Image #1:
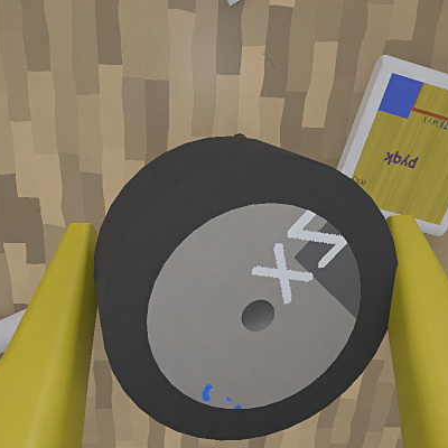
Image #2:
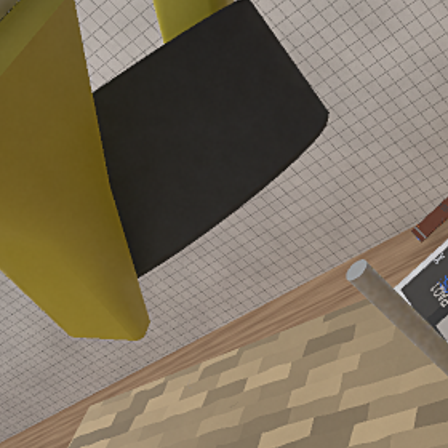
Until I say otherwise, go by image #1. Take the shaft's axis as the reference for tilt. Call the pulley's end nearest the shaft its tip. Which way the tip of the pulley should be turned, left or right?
It should be turned to the right.
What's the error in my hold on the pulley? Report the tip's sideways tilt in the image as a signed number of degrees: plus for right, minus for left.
-13°
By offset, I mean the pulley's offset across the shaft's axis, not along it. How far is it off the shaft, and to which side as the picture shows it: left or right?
13.0 mm to the left
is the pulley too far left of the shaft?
yes
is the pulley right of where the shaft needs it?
no
